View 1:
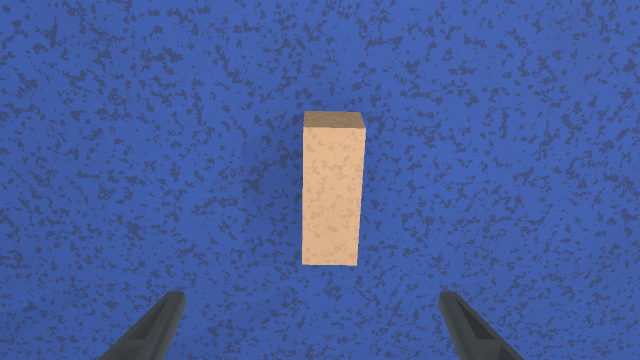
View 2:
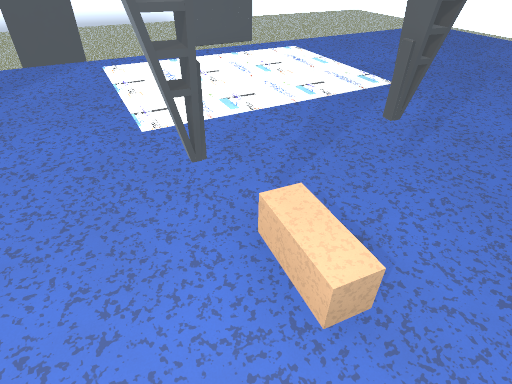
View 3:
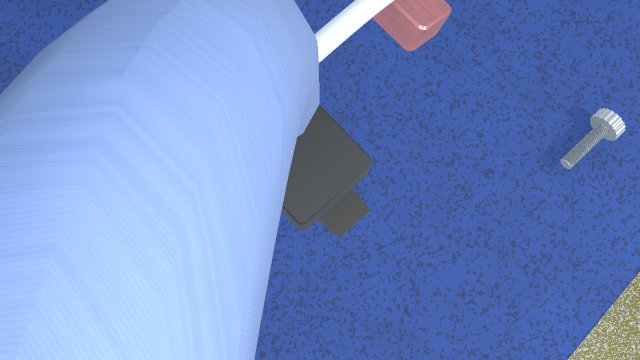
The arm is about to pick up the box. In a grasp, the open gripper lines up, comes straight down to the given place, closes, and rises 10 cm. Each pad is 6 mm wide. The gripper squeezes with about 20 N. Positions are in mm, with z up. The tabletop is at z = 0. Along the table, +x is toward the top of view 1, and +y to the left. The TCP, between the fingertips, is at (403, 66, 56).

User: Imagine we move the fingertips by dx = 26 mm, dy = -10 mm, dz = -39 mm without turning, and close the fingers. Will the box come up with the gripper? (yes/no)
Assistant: yes

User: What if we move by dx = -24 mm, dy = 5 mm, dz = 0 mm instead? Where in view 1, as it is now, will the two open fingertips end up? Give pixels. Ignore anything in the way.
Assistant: (180, 346) and (420, 346)

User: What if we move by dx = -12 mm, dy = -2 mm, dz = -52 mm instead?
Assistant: (221, 250) and (412, 251)
